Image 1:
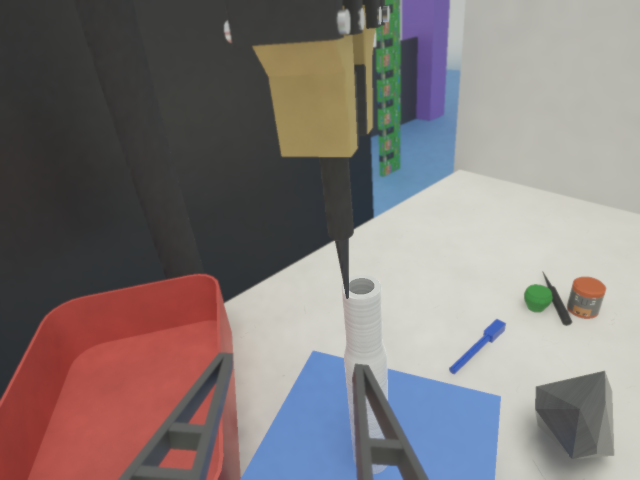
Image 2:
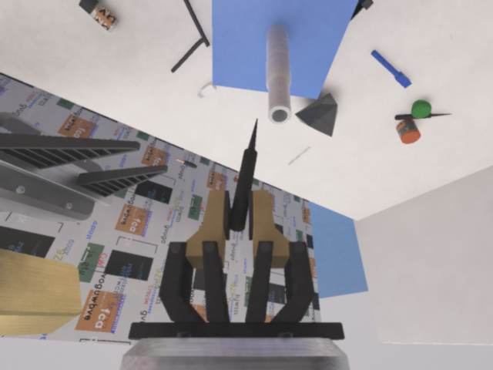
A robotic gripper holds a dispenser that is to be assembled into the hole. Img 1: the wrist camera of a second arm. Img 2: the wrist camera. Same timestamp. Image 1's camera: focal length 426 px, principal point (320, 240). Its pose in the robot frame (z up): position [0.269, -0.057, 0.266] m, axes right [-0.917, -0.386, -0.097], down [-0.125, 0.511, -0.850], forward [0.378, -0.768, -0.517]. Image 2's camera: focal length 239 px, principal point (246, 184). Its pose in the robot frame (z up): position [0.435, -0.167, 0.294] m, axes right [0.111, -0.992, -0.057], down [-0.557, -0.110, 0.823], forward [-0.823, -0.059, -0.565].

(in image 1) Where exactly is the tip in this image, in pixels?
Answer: (347, 297)
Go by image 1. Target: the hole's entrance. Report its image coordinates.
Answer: (361, 286)
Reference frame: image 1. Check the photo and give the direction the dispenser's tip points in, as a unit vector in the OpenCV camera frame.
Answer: [0.11, 0.79, 0.60]
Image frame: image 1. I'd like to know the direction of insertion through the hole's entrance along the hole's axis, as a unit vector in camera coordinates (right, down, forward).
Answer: [0.10, 0.85, 0.52]
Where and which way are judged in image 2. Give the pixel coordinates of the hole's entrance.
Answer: (279, 116)
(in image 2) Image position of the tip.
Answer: (257, 118)
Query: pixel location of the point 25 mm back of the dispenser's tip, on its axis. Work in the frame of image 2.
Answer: (252, 144)
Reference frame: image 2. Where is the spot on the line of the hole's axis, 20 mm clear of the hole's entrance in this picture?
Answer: (280, 135)
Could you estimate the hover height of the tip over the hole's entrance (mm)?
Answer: 6.4
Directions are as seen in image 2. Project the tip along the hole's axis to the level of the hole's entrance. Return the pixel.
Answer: (257, 113)
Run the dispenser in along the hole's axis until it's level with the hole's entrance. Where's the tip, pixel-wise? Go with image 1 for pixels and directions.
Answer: (348, 310)
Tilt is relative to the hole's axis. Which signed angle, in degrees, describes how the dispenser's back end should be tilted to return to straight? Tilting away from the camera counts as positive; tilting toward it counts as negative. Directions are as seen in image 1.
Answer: +6°
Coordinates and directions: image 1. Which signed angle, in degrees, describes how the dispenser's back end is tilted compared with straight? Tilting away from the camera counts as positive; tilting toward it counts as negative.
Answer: -6°
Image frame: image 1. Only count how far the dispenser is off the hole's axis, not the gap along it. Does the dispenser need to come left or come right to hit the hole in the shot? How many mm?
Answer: Right, 6.1 mm
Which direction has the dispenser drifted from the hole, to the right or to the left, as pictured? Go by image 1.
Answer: It has drifted to the left.
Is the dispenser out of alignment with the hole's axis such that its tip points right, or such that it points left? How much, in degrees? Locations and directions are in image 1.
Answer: 0°
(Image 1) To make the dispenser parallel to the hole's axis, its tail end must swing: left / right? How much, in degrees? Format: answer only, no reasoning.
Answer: 0°
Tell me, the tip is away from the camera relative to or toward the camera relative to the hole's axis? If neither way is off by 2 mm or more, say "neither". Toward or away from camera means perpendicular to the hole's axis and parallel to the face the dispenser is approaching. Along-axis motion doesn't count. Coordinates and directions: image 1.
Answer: toward
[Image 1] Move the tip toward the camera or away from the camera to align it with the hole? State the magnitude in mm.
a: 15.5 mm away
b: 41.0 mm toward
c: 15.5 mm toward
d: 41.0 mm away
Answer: a
